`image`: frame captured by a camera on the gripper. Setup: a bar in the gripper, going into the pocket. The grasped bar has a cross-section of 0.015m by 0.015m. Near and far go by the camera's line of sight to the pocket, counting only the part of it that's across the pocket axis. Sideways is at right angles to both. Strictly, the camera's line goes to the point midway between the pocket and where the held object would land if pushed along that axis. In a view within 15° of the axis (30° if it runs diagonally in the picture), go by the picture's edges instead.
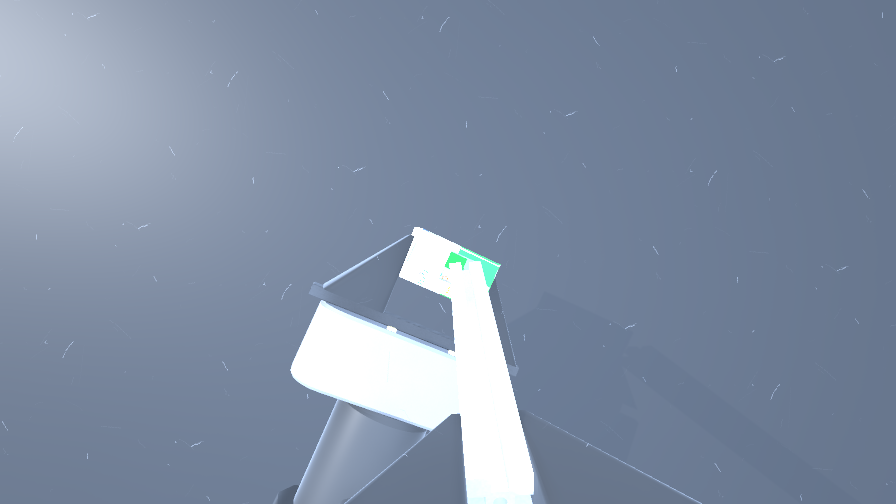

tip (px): [465, 276]
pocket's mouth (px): [458, 270]
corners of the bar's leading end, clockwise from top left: [449, 263], [480, 261], [481, 289], [450, 290]
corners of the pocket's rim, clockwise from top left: [451, 250], [478, 262], [465, 290], [438, 278]
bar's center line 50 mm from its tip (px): [473, 329]
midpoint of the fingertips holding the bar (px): [488, 423]
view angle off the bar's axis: 24.5°
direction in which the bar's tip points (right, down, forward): [-0.02, -0.36, 0.93]
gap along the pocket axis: 10.0 mm
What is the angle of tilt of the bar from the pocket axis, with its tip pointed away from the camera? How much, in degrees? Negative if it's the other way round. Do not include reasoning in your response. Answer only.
3.1
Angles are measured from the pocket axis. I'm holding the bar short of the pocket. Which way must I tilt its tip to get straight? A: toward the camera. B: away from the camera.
A
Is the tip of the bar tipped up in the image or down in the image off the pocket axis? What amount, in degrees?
up, 19.7°
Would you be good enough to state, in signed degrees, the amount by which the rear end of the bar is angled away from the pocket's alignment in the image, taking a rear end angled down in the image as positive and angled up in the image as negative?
+19.7°
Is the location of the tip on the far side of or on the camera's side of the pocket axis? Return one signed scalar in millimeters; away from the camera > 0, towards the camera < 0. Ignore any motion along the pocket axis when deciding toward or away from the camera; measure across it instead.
1.5
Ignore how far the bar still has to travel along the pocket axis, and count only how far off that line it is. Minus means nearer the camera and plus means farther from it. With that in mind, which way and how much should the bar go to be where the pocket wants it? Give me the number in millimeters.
-1.5 mm
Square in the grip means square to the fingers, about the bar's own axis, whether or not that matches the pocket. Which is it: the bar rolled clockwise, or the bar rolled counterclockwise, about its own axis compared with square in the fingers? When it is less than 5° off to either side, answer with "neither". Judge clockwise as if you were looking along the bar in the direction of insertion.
neither
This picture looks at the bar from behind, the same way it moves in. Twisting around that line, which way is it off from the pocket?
Counterclockwise.
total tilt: 20.0°
